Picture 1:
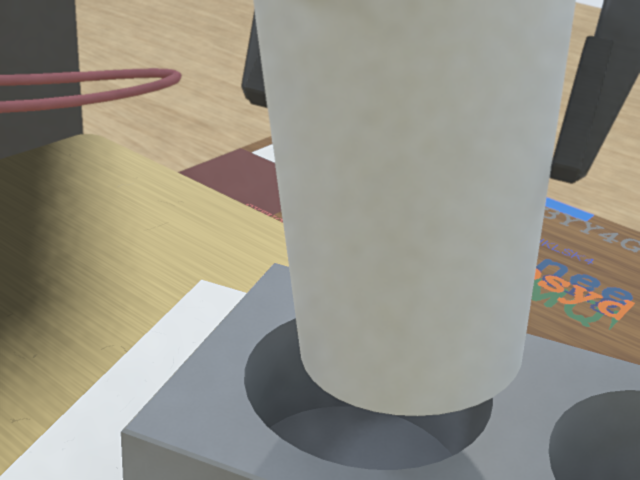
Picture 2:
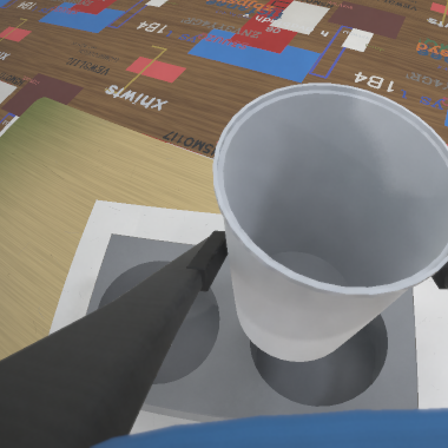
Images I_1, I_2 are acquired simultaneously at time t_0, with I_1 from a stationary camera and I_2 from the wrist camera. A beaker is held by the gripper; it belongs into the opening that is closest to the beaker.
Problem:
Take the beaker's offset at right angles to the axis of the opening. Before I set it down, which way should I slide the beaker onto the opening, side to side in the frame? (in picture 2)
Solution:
Right

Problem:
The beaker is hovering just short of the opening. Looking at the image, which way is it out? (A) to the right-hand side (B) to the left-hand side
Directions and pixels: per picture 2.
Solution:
B

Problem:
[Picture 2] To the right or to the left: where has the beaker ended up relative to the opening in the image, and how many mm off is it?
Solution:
To the left, 12 mm

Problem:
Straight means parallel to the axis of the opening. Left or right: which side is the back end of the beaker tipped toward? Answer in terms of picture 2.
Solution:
Right

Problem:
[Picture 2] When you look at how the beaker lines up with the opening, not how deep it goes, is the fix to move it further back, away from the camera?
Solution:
No

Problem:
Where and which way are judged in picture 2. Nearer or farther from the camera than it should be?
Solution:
farther

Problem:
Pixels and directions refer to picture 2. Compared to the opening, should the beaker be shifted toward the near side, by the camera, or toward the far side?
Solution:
Toward the near side, 9 mm.
